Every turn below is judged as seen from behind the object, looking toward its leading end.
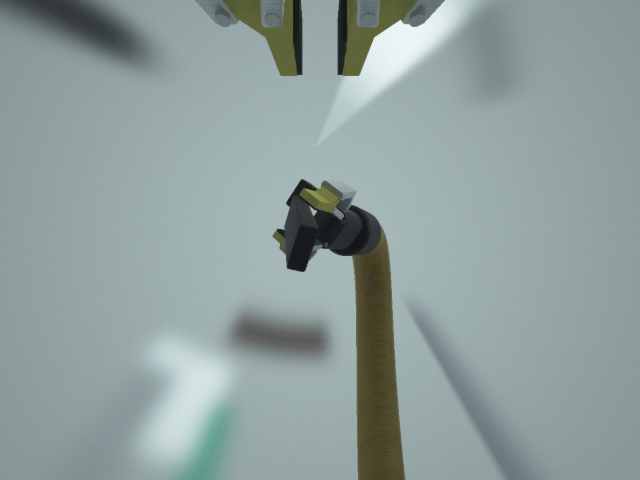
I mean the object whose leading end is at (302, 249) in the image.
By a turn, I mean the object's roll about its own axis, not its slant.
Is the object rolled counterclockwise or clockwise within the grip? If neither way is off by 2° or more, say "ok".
clockwise
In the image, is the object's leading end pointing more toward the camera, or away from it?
toward
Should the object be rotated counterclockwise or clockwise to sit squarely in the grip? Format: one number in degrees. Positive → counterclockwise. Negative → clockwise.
+16.4
